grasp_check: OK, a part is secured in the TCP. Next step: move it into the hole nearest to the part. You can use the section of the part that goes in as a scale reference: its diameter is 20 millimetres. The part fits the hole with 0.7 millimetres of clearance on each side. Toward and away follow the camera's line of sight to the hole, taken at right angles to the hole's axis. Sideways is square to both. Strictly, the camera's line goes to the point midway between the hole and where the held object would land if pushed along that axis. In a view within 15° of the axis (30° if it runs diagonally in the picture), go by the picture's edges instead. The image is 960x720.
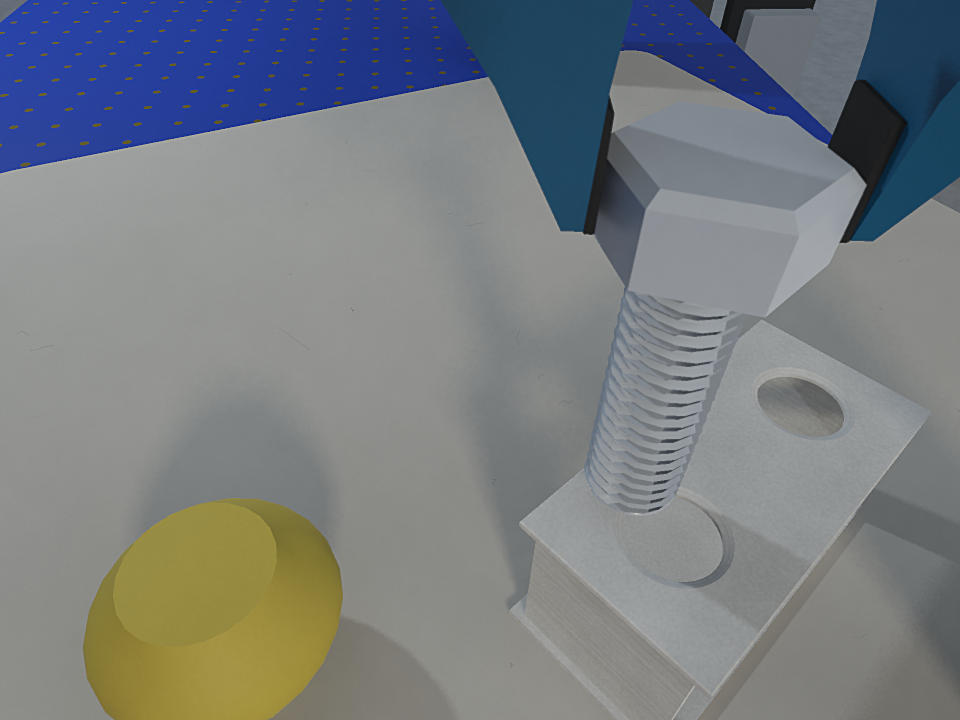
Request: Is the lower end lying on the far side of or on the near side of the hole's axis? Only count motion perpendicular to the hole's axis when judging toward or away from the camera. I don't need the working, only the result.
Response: Far side

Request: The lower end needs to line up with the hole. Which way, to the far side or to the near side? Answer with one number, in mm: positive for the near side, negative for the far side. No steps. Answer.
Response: 3

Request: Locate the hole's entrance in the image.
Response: (673, 532)

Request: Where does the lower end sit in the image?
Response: (630, 478)

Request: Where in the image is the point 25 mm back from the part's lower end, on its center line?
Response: (654, 399)

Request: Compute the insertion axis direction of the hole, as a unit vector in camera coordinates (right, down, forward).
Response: [-0.02, 0.72, 0.70]

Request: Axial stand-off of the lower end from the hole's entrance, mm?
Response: 8 mm

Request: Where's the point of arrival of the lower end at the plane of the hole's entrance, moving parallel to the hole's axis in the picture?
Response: (624, 498)
